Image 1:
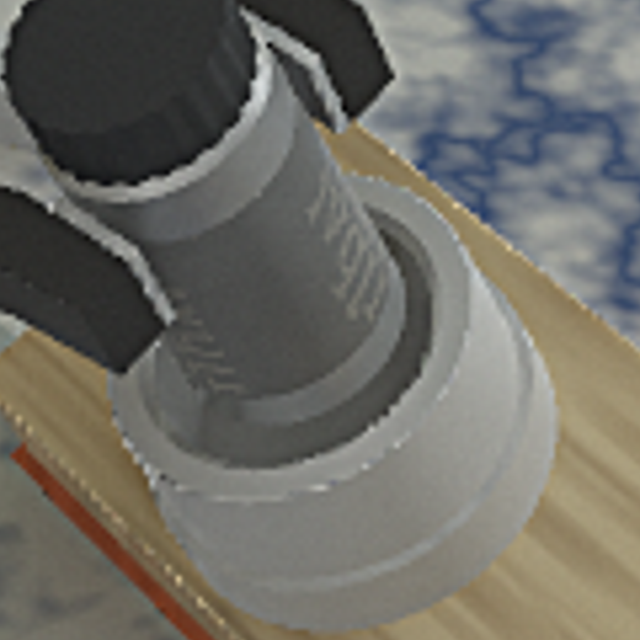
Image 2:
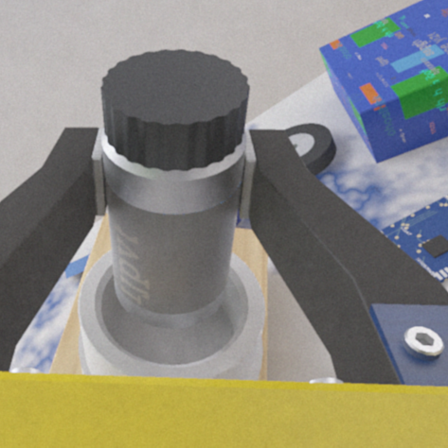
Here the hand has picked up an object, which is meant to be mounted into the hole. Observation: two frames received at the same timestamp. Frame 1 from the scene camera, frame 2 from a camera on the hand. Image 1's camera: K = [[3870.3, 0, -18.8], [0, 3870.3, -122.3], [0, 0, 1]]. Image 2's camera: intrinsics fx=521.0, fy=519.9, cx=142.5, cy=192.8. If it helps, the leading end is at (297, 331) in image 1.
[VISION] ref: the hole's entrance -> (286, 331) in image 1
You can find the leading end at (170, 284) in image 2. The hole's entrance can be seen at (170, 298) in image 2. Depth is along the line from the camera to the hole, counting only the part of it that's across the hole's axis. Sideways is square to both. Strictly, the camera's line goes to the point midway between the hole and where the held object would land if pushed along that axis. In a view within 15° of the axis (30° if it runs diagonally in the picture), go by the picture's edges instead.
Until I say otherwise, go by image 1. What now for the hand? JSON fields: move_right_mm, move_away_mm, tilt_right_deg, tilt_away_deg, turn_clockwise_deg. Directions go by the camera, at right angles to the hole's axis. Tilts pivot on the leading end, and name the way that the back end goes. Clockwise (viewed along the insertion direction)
{"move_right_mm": -1.4, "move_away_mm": 3.1, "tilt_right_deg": 0, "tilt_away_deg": 0, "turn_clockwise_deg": 0}
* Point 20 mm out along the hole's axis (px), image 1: (238, 254)
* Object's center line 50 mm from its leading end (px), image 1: (171, 129)
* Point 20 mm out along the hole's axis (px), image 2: (172, 254)
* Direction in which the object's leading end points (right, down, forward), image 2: [0.02, 0.75, 0.66]
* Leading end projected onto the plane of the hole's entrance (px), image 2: (170, 289)
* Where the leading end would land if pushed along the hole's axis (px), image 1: (303, 340)

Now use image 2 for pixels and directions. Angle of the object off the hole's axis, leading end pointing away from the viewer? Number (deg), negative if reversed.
0
